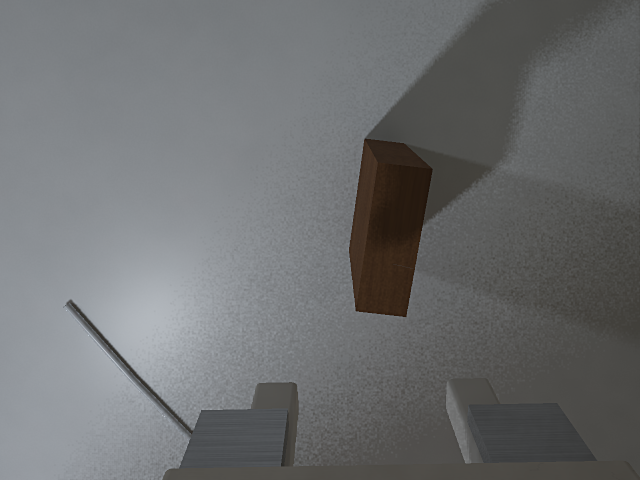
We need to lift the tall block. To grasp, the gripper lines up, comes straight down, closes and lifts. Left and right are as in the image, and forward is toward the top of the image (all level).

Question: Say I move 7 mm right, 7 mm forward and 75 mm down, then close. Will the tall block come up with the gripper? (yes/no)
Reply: yes

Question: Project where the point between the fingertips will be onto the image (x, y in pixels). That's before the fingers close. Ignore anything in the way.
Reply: (375, 281)

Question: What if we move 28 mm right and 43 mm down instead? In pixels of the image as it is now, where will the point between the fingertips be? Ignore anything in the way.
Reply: (436, 329)

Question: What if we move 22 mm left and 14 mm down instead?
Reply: (299, 369)
